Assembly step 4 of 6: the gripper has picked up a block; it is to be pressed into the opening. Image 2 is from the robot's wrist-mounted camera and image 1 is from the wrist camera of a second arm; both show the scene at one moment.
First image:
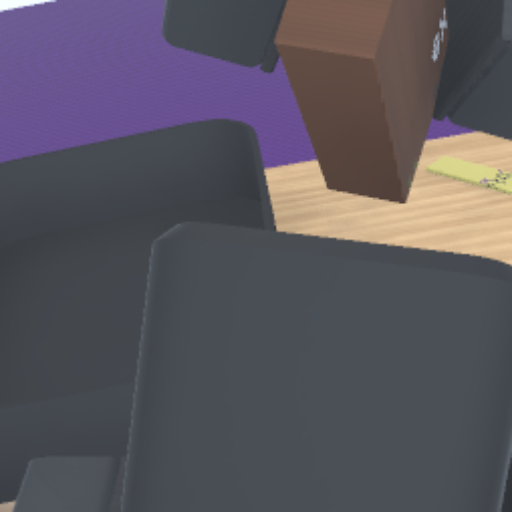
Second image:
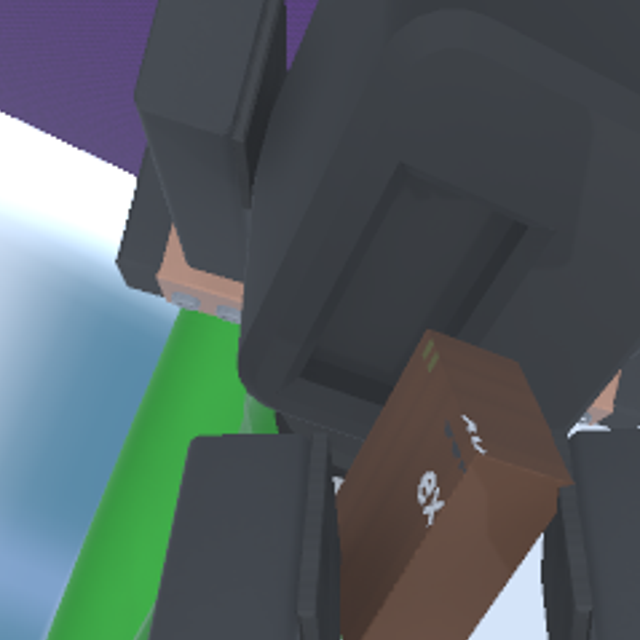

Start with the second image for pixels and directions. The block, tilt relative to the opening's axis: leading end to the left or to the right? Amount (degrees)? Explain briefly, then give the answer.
Leading end at (412, 448)
20 mm back along its center line: (455, 571)
If it were straight, that would be at (416, 596)
The difference has a component of 38.6 px to the right
At about 10.26 px/mm, that's 38.6 / 10.26 = 3.8 mm
Its tail end leans asin(3.8 / 20) = 11° that way, so its leading end points to the left
Answer: left, 11°

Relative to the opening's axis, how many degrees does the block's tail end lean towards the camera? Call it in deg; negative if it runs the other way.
9

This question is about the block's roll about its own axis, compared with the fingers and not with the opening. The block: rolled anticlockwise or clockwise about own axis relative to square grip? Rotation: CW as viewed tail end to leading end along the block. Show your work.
Across its leading end, its midline runs from (368, 434) to (455, 461)
Square in the fingers, that would run from (363, 455) to (461, 441)
So it's rolled about 29° clockwise
Answer: clockwise

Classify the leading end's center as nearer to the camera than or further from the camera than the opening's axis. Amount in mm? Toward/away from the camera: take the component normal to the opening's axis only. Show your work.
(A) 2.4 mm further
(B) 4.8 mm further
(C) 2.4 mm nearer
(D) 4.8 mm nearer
The second image: leading end at (412, 448), opening at (407, 318)
The first image: leading end at (347, 133), opening at (315, 275)
Let g be the gap along the axis, d the offset away from the second image's camera, and s the offset to the right in the second image
s ≈ 0.2 mm
In the second image it looks 13.5 mm out along the axis: 0.64 g + 0.76 d = 13.5
In the first image it looks 15.9 mm out along the axis: 0.98 g + 0.18 d - 0.04 s = 15.9
Solving: g = 15.3 mm, d = 4.8 mm
Answer: B

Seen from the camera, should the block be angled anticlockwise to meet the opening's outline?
Yes

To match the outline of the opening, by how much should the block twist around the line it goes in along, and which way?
Anticlockwise, 3°.
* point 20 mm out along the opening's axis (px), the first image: (341, 103)
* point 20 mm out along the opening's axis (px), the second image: (410, 448)
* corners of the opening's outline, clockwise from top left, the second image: (409, 185), (530, 238), (406, 426), (298, 389)
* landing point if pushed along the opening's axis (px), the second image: (410, 350)
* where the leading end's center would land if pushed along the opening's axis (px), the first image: (327, 269)

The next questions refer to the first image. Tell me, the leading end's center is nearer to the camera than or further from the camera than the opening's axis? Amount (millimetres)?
nearer, 4.6 mm

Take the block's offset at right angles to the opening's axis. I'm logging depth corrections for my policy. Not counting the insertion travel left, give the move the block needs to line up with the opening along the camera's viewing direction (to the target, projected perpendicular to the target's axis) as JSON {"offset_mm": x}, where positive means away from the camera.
{"offset_mm": 4.6}
